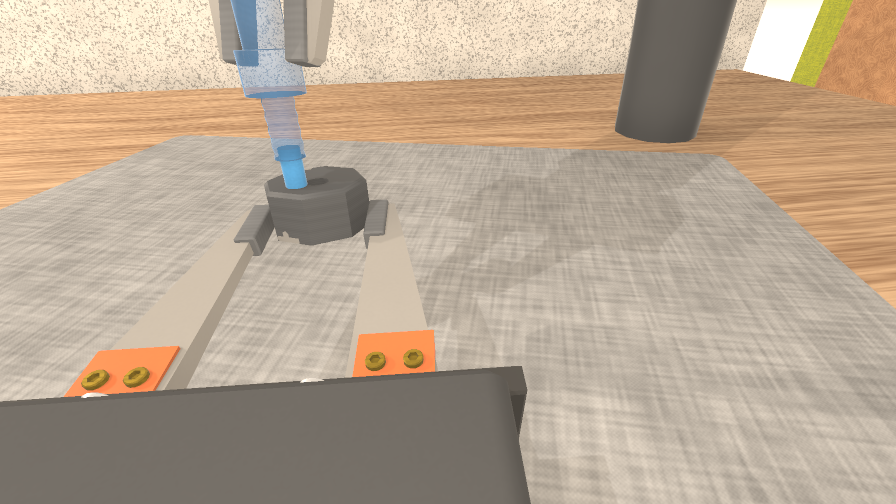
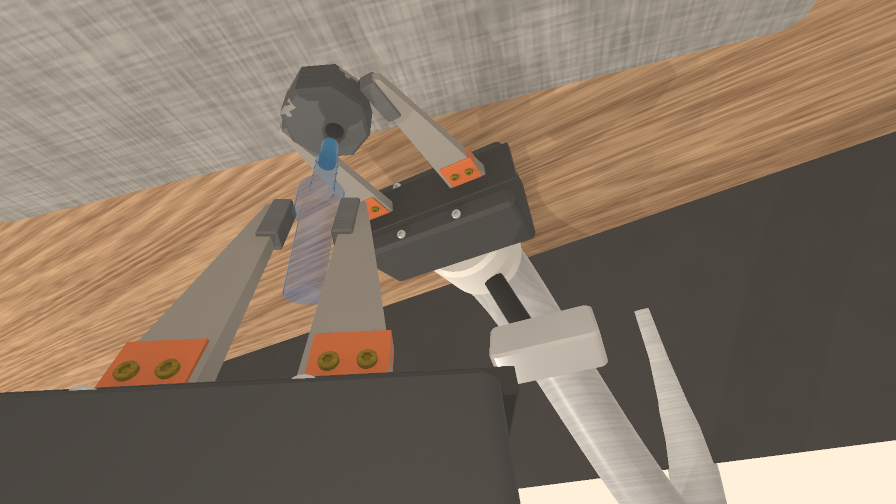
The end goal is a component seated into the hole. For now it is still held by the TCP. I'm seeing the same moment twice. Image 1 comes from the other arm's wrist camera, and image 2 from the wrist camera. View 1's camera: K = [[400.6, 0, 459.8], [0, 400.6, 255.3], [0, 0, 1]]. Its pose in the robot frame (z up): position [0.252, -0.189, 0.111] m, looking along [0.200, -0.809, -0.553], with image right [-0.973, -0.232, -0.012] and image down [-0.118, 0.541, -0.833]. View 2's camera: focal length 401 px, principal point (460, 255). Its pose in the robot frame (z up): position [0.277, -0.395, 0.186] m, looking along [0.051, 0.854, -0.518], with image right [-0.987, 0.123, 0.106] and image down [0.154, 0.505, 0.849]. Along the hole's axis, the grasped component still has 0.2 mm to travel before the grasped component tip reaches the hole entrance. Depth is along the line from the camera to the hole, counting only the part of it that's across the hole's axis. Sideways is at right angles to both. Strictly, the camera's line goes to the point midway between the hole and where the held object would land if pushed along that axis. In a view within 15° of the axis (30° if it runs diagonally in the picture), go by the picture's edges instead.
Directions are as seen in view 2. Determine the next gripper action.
Shift the component 1 mm right and 7 mm toward the camera. Then push it straight in.
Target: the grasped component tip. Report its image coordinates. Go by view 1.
(296, 185)
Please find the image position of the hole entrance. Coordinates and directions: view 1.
(317, 181)
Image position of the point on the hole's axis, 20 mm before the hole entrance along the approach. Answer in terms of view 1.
(304, 115)
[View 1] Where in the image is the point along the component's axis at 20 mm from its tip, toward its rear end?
(281, 118)
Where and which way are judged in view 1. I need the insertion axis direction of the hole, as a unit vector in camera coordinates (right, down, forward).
[0.02, 0.88, 0.48]
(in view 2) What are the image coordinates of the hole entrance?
(334, 130)
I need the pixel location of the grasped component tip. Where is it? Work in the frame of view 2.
(330, 144)
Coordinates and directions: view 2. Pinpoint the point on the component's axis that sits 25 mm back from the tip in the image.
(322, 189)
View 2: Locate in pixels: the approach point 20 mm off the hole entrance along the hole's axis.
(327, 166)
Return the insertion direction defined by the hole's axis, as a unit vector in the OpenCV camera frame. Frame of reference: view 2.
[-0.07, -0.81, 0.59]
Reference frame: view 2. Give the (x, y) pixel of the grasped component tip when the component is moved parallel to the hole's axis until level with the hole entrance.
(330, 143)
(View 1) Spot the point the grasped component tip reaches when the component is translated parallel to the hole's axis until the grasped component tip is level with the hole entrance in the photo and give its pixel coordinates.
(297, 186)
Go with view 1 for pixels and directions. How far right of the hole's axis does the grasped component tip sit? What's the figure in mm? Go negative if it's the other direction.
-6
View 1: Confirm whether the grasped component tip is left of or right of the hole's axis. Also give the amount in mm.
left, 6 mm
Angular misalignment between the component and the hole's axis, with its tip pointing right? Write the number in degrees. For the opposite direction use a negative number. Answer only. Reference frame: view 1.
0
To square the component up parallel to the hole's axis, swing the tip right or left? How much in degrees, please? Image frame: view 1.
0°
